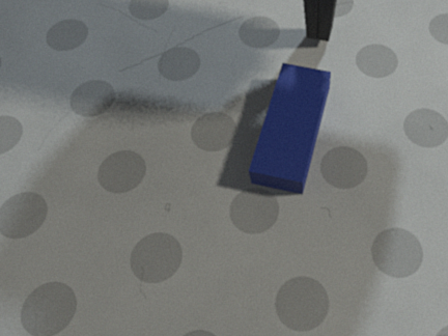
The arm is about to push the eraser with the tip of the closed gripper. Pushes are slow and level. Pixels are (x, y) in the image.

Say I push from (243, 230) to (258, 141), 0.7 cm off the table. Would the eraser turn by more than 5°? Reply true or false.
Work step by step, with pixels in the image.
In the image, it goes mostly up.
The center of mass is at (292, 126).
The push's line passes left of the center of mass.
Pushing up, left of the center of mass, turns it clockwise.
Answer: true
